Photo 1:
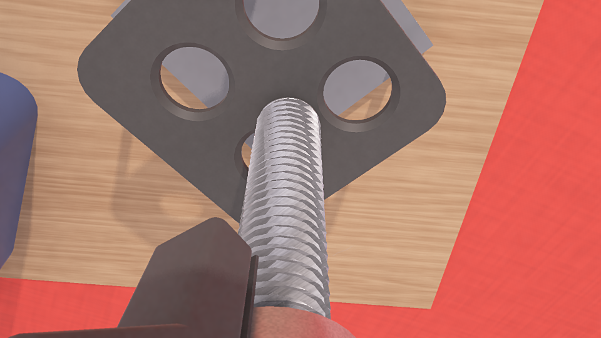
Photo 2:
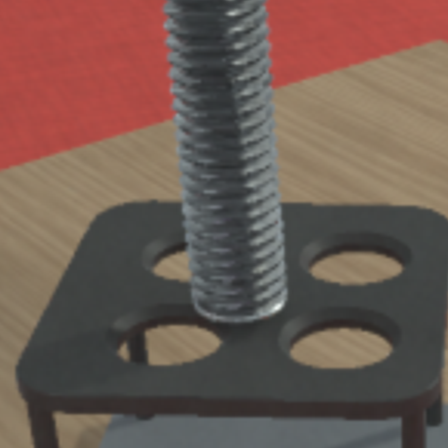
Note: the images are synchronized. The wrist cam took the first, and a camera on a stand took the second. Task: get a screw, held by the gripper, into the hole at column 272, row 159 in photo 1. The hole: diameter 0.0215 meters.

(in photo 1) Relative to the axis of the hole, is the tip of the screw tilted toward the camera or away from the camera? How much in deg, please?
0 deg
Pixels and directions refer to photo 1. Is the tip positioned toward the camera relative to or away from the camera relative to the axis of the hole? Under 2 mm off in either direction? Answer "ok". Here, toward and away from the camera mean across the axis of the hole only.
Toward
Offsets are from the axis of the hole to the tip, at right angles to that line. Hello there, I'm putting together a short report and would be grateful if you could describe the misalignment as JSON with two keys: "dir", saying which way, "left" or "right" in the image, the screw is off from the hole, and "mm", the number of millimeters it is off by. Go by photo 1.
{"dir": "right", "mm": 4.3}
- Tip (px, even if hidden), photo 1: [288, 124]
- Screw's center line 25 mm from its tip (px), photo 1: [286, 169]
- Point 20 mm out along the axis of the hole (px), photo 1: [268, 195]
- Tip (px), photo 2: [240, 302]
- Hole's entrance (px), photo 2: [168, 333]
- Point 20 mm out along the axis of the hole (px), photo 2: [158, 247]
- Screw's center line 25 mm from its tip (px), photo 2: [231, 194]
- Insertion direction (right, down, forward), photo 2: [-0.01, 0.84, 0.54]
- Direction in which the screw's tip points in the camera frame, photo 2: [-0.01, 0.84, 0.54]
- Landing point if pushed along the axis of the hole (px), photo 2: [241, 316]
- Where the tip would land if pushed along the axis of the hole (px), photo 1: [288, 119]
